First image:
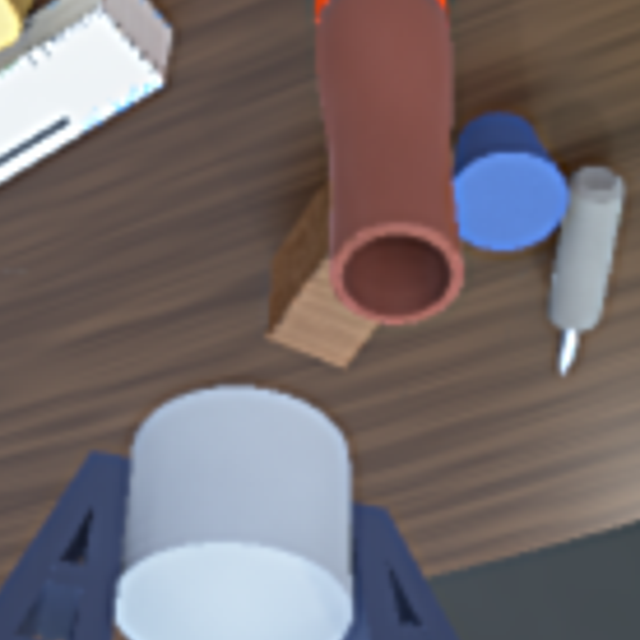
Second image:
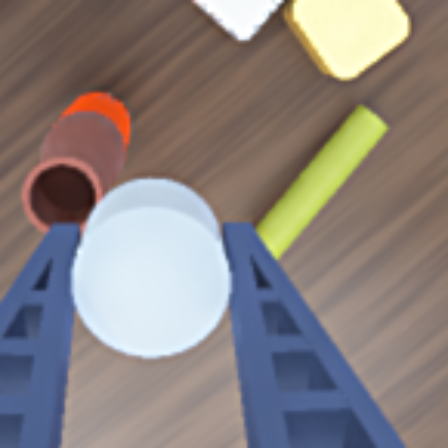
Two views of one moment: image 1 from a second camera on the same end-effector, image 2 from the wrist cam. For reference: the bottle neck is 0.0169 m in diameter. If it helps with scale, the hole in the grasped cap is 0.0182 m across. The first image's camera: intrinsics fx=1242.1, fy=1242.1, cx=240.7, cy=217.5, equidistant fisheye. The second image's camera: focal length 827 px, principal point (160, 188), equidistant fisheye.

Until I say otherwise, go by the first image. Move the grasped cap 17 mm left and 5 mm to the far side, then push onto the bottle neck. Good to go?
No. That move goes the wrong way. Shift the grasped cap 17 mm right and 5 mm to the far side. Then guide it straight on.
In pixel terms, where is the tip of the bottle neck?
(396, 276)
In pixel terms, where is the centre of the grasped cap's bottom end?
(240, 460)
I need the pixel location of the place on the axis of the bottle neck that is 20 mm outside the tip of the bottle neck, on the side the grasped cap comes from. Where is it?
(402, 392)
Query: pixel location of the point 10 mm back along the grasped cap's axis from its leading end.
(236, 537)
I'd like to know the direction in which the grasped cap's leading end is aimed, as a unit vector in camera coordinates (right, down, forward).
[0.04, -0.61, 0.79]
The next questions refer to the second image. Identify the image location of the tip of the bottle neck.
(62, 197)
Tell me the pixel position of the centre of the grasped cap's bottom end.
(152, 245)
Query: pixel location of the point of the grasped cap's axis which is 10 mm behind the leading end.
(151, 264)
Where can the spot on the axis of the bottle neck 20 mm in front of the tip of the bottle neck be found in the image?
(51, 221)
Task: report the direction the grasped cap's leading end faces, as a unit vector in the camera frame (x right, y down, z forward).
[0.00, -0.22, 0.98]
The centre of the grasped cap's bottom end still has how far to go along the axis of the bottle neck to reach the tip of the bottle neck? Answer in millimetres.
35 mm
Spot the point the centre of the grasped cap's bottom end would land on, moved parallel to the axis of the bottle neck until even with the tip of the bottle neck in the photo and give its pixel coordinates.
(151, 198)
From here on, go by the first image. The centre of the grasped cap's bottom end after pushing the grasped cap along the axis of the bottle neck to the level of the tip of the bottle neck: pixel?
(258, 243)
